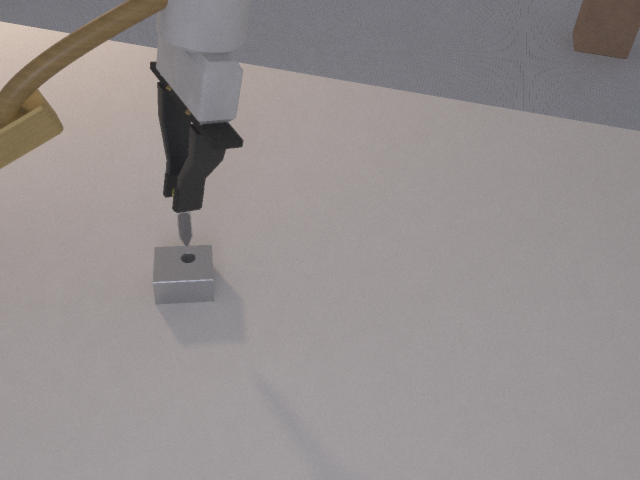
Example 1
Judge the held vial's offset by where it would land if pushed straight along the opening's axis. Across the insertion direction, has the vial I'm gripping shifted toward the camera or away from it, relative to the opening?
It has shifted toward the camera.
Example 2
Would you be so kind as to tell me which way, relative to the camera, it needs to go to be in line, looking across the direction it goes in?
Away from the camera
